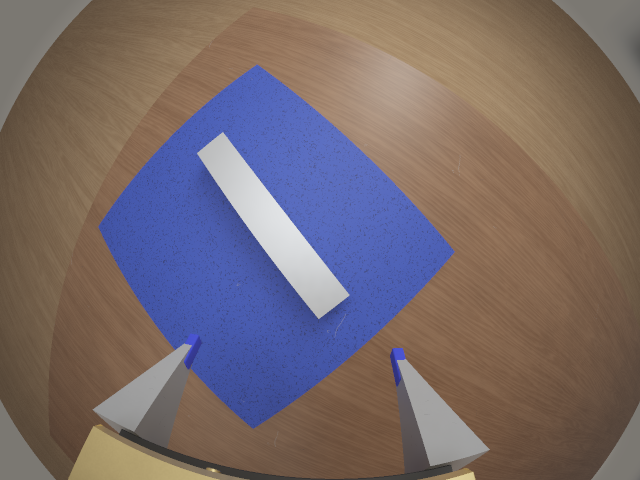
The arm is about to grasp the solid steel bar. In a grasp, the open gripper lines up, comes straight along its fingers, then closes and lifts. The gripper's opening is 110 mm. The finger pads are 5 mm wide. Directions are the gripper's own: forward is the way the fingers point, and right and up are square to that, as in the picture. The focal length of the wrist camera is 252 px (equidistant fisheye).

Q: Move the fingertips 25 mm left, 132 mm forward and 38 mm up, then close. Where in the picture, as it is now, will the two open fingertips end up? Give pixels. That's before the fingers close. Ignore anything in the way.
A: (227, 205) and (341, 208)

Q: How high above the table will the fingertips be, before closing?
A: 13 mm

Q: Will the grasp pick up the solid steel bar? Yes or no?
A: No
